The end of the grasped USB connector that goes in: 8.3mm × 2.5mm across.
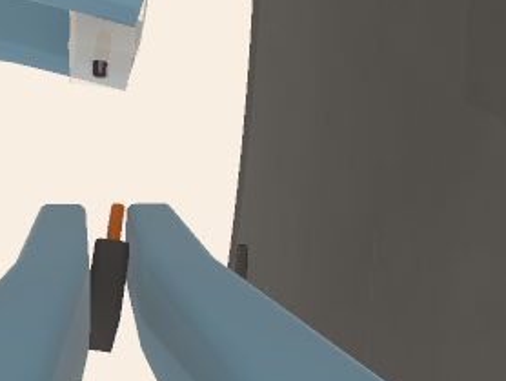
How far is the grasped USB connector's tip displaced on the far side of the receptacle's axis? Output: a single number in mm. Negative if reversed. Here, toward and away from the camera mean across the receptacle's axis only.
-2.3
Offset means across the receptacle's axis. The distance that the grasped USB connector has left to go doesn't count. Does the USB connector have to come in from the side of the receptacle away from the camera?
No
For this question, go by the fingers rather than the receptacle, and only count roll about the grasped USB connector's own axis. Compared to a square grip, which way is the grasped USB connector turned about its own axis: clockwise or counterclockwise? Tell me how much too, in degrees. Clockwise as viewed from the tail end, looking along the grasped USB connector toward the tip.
0°
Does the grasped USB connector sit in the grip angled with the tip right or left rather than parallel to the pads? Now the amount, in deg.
9° right
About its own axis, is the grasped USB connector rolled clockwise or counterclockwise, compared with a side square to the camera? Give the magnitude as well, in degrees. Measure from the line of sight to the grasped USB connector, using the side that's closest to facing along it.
2° clockwise
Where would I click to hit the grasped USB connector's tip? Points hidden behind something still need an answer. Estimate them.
[117, 207]
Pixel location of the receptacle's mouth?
[99, 69]
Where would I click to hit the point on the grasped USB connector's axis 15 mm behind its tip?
[106, 285]
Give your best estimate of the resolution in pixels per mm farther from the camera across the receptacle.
2.1
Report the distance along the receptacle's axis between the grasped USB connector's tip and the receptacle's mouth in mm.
29.6 mm
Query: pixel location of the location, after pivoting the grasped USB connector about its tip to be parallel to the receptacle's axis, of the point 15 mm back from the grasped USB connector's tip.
[106, 285]
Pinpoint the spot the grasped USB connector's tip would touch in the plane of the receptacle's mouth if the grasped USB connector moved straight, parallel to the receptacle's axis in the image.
[136, 69]
